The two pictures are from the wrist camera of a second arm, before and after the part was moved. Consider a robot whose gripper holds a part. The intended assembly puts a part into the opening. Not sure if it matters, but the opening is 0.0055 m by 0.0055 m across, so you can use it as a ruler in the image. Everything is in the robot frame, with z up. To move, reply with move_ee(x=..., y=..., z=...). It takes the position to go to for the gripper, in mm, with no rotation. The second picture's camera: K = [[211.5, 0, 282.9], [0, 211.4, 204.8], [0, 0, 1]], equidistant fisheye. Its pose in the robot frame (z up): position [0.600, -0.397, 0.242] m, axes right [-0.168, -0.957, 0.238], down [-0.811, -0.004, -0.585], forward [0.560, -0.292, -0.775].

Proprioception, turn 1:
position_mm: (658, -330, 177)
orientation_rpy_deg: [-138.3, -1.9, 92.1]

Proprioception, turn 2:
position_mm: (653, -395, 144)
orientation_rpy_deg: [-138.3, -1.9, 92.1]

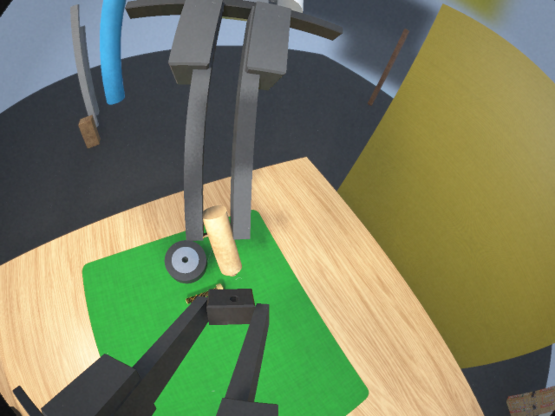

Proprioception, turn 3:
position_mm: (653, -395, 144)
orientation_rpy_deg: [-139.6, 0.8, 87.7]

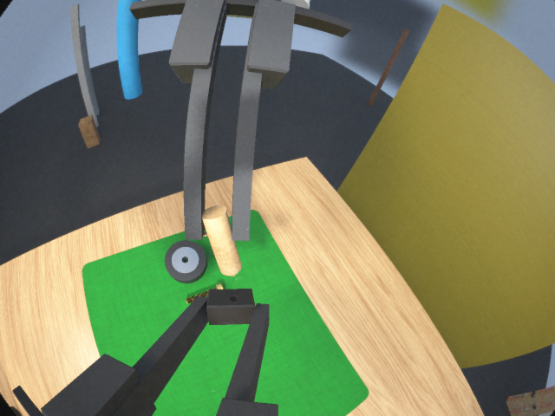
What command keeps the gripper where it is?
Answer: move_ee(x=653, y=-395, z=144)
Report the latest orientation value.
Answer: [-139.6, 0.8, 87.7]
